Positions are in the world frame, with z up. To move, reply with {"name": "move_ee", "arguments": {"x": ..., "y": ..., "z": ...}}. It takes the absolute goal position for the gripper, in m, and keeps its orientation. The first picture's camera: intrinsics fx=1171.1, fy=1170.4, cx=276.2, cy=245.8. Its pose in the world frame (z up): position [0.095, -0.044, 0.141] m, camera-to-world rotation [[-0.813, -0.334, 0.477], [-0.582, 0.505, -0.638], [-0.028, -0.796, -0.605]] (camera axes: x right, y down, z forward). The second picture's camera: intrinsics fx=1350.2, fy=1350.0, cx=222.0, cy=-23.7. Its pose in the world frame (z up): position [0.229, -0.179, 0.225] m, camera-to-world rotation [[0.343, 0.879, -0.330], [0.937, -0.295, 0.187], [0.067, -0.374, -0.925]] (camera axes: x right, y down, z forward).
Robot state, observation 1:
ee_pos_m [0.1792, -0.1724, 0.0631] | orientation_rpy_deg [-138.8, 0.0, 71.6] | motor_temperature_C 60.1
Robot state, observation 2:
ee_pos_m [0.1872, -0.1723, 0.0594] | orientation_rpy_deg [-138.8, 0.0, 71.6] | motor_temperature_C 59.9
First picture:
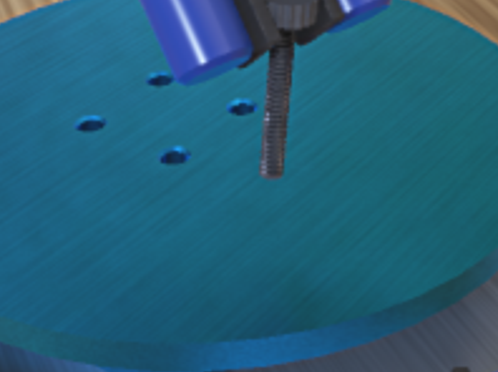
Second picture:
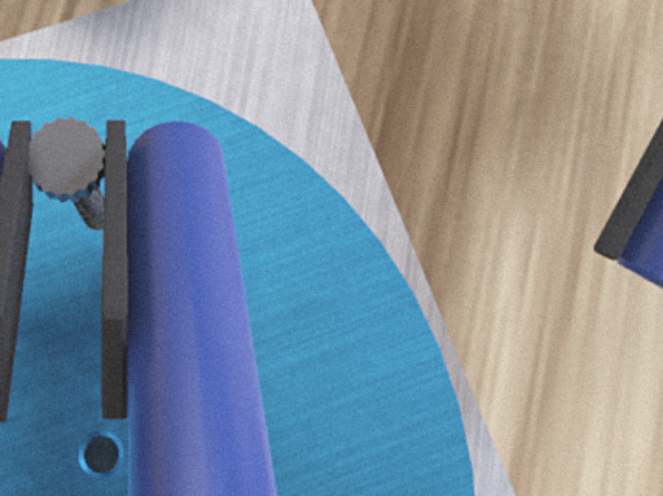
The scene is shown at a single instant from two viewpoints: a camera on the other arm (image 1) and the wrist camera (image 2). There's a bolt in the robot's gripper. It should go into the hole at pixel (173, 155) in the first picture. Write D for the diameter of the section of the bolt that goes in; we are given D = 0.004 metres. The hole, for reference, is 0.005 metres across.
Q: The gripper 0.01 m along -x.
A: {"name": "move_ee", "arguments": {"x": 0.1772, "y": -0.1723, "z": 0.0594}}
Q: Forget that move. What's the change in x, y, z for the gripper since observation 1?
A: [0.0080, 0.0001, -0.0037]
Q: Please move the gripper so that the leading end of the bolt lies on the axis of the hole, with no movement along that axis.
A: {"name": "move_ee", "arguments": {"x": 0.2165, "y": -0.1816, "z": 0.0594}}
